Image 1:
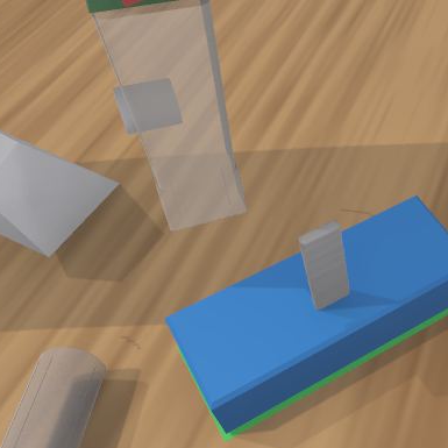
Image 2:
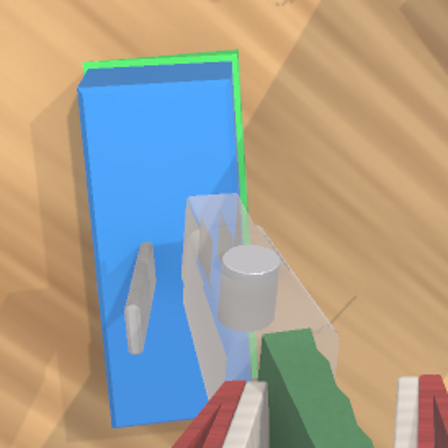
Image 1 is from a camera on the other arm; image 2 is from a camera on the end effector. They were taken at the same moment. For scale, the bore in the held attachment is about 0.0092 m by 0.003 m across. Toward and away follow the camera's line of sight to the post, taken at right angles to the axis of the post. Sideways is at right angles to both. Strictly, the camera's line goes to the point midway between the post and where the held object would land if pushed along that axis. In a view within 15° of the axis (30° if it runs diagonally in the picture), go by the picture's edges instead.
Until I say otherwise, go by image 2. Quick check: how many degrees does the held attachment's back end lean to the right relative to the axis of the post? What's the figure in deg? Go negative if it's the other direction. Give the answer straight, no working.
15
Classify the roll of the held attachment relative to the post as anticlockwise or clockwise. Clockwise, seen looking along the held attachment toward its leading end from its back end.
Clockwise
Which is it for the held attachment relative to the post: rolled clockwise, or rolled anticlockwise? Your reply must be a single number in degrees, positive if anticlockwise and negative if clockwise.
-7
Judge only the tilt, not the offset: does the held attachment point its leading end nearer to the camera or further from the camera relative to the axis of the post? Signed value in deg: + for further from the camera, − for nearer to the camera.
-5
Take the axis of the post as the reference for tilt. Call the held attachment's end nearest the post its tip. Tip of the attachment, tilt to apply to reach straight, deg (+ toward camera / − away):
-5°
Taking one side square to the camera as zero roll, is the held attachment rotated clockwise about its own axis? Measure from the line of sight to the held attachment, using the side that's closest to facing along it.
Yes
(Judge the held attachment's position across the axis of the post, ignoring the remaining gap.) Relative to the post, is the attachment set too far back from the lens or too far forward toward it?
Too far forward toward the lens, 18.8 mm.
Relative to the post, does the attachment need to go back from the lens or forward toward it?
Back from the lens, 18.8 mm.
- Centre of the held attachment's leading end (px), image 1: (206, 212)
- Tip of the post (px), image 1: (318, 230)
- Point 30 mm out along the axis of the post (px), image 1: (295, 108)
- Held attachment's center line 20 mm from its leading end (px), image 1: (179, 112)
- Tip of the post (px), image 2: (133, 331)
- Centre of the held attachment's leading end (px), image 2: (209, 235)
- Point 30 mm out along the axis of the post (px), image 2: (109, 446)
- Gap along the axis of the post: 3.3 mm
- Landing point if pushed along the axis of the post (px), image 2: (209, 226)
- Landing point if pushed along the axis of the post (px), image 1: (210, 223)
